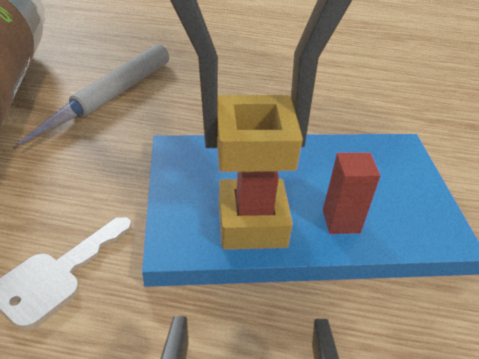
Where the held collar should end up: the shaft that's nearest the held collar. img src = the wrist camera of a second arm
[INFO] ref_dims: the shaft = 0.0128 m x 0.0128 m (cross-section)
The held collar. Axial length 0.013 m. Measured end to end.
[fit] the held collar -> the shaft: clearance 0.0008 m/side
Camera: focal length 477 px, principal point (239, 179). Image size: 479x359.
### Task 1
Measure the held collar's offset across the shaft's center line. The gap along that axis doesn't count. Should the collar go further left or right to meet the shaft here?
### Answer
right
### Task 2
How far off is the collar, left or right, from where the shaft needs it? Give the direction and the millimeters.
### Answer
2.0 mm left
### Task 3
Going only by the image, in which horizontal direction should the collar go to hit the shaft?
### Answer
Rightward
